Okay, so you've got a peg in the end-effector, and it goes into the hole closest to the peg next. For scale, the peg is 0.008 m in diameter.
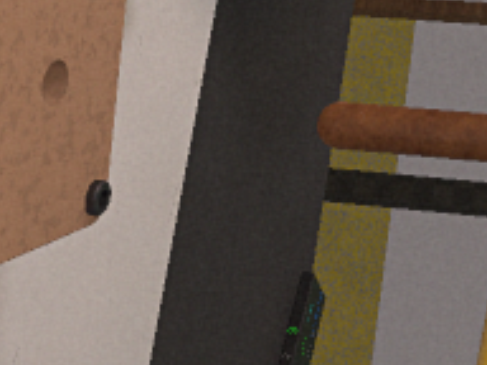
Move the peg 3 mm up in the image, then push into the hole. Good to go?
Yes. It's already straight, so go ahead.

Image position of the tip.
(318, 123)

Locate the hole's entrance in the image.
(55, 83)

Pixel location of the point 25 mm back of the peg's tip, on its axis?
(462, 135)

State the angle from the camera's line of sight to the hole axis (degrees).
60°

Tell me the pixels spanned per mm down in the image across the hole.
5.7

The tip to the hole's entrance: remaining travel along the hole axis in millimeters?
49 mm

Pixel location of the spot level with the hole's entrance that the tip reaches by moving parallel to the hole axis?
(52, 100)

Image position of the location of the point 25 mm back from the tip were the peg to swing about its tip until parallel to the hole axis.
(462, 135)
